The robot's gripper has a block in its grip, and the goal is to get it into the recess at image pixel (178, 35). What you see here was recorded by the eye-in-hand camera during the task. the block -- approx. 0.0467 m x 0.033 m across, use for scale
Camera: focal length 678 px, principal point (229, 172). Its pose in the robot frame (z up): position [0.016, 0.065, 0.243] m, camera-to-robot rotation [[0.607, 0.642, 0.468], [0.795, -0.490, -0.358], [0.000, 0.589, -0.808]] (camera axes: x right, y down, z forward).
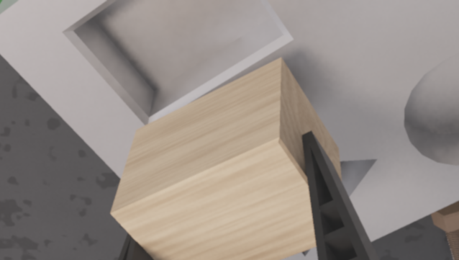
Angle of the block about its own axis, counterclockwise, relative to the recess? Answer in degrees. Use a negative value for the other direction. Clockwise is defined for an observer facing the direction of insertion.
-3

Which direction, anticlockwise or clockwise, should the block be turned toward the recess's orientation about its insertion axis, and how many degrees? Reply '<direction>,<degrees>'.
anticlockwise,3

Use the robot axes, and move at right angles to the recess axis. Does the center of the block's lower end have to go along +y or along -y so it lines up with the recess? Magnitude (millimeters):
+y, 2 mm

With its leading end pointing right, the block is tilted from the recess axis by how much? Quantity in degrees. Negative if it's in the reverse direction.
4

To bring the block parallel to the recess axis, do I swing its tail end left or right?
right

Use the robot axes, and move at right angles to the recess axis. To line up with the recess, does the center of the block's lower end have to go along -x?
yes

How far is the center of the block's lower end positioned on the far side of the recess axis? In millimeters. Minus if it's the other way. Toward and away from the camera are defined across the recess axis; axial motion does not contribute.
24

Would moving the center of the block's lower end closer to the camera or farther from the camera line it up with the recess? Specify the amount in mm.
closer, 24 mm

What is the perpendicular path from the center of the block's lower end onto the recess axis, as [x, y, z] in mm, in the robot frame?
[-29.7, 2.0, 0.0]

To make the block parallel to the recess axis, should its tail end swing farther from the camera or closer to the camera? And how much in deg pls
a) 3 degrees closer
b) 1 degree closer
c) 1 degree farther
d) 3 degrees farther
a

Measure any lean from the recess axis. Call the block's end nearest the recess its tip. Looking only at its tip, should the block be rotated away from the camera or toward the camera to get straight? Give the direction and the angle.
Away from the camera, 3°

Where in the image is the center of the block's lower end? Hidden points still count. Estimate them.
(237, 137)

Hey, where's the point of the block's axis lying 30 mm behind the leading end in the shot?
(229, 208)

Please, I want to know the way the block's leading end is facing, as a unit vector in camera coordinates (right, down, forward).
[0.07, -0.62, 0.78]

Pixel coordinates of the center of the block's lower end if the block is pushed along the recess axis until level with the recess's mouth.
(236, 113)
